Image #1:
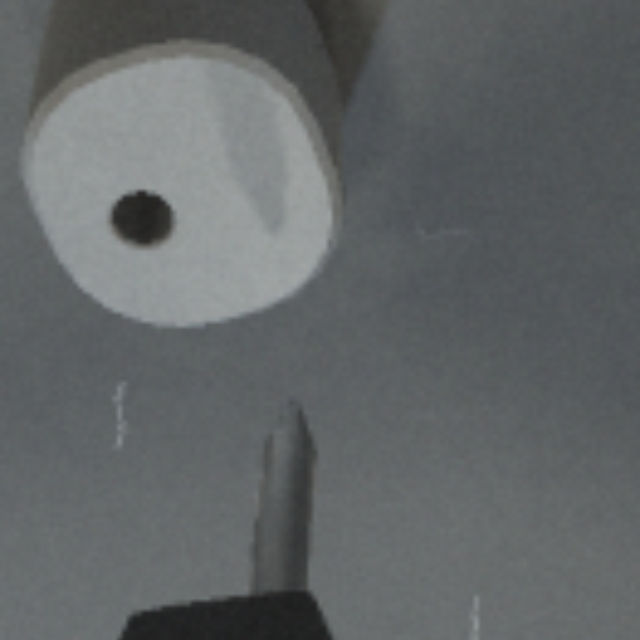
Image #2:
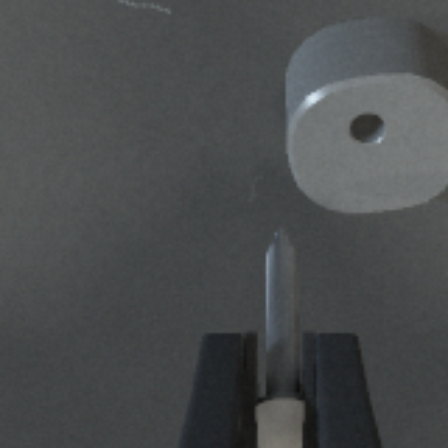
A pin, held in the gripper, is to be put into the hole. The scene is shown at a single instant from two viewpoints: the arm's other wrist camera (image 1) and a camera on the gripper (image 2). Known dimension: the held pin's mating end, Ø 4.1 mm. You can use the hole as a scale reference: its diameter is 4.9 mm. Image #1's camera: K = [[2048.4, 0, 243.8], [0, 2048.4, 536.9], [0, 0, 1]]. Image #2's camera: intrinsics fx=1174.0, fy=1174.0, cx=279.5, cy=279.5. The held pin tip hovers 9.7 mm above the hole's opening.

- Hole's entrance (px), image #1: [142, 219]
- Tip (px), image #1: [294, 400]
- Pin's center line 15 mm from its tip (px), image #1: [282, 531]
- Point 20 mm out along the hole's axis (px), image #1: [126, 378]
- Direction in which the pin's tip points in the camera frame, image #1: [0.07, -0.68, 0.73]
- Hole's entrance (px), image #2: [367, 129]
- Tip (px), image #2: [281, 229]
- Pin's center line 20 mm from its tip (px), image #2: [282, 322]
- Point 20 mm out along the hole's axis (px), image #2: [377, 218]
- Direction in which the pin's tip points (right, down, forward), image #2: [-0.01, -0.62, 0.79]
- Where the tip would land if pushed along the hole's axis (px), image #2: [281, 187]
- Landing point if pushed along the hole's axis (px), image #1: [294, 325]
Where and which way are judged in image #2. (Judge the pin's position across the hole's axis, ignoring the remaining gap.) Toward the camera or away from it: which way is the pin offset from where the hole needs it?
Away
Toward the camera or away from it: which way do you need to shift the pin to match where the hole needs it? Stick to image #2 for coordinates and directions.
Toward
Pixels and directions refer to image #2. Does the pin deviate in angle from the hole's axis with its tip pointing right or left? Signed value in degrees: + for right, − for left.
-0.5
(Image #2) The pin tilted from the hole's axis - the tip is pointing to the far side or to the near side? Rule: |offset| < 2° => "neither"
Far side
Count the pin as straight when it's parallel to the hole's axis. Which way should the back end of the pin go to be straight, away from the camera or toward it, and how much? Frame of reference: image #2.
Away from the camera, 2.9 degrees.
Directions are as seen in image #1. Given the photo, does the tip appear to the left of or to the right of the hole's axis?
Right
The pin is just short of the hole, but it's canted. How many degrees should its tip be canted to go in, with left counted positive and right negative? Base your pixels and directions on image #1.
+3.0°
